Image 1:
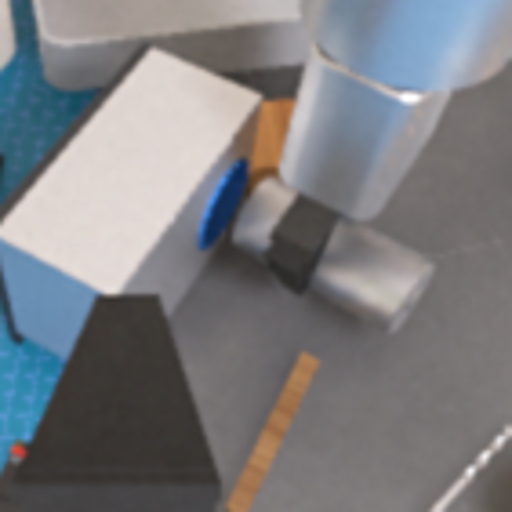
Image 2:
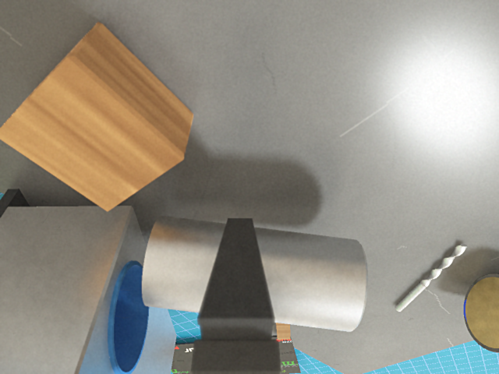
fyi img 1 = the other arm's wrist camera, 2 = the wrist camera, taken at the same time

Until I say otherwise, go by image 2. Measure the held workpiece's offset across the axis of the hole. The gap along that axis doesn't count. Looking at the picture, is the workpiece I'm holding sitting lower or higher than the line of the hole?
higher
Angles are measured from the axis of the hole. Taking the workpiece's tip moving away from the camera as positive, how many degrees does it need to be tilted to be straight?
4°
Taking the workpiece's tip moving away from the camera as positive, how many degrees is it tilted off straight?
-4°
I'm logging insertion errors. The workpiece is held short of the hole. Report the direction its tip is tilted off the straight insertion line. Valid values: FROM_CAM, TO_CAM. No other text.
TO_CAM
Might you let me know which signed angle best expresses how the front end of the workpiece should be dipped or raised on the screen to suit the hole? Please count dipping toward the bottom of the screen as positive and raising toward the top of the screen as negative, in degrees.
+7°
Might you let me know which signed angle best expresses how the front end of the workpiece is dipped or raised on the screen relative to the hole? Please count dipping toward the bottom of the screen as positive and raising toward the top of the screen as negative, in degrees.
-7°
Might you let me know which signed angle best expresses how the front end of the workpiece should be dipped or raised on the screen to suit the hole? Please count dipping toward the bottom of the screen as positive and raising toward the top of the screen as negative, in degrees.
+7°
